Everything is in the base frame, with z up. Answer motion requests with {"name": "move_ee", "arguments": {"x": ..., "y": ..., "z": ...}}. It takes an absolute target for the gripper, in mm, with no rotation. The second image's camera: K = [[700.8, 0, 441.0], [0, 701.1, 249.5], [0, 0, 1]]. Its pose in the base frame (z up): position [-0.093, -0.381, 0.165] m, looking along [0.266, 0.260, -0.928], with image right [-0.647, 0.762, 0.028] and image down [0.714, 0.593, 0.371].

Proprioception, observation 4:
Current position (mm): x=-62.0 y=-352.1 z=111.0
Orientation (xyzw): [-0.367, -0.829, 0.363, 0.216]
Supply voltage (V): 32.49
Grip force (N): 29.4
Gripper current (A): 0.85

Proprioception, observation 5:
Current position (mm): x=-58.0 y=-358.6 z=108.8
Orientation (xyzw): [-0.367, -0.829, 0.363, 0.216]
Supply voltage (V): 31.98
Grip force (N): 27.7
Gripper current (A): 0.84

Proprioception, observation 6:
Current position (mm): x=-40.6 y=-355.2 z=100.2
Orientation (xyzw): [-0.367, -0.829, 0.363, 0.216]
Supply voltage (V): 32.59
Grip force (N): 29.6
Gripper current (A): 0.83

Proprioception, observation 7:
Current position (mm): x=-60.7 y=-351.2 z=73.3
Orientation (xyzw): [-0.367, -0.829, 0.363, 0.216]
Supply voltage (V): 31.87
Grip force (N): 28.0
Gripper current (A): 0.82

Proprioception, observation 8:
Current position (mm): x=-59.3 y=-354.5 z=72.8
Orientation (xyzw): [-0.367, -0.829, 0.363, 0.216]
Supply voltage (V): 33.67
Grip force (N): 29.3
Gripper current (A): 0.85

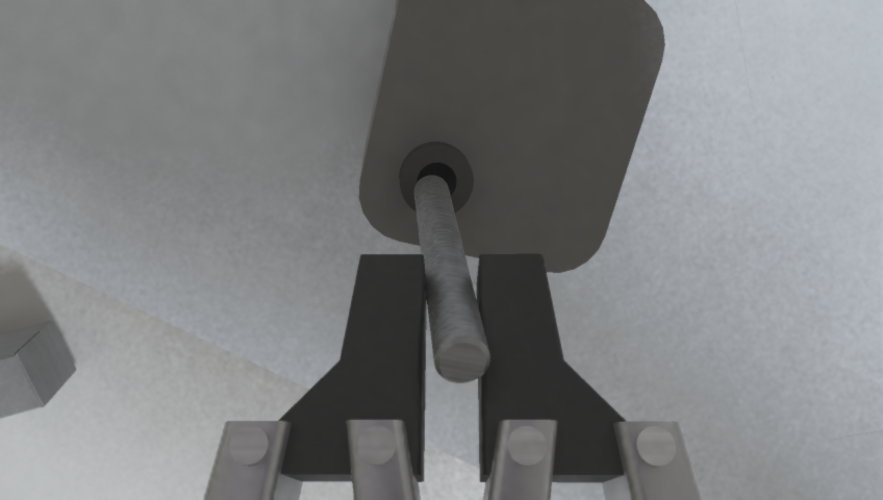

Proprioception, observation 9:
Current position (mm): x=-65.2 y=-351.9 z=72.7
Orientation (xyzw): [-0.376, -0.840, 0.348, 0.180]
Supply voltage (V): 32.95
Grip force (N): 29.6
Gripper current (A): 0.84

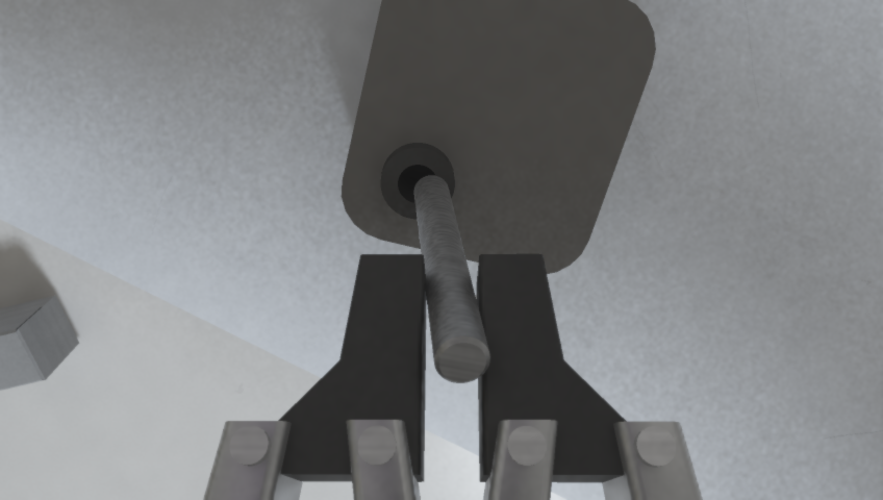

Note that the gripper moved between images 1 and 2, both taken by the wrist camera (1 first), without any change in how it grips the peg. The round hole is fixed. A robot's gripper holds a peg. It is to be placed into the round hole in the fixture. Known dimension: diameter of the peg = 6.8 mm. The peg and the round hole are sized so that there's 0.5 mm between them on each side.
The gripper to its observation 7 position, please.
{"name": "move_ee", "arguments": {"x": -60.7, "y": -351.2, "z": 73.3}}
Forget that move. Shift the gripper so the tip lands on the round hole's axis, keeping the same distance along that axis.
{"name": "move_ee", "arguments": {"x": -64.5, "y": -354.7, "z": 72.7}}
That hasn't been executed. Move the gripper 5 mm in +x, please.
{"name": "move_ee", "arguments": {"x": -60.2, "y": -351.9, "z": 72.7}}
